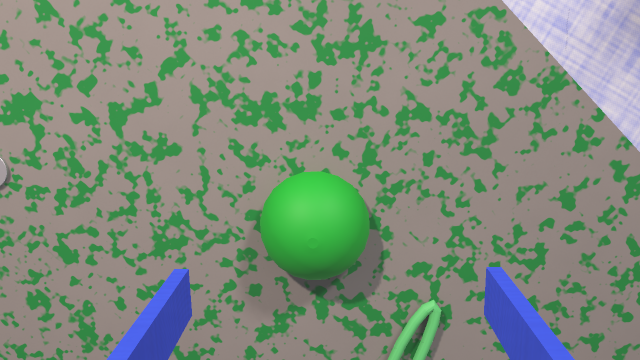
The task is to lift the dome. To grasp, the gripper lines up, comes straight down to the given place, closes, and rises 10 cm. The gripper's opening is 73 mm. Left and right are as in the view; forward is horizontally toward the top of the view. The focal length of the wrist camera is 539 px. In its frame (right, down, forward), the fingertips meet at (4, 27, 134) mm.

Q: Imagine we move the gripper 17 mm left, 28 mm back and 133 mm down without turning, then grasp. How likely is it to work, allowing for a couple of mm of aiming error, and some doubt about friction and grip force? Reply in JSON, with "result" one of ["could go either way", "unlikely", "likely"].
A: {"result": "could go either way"}
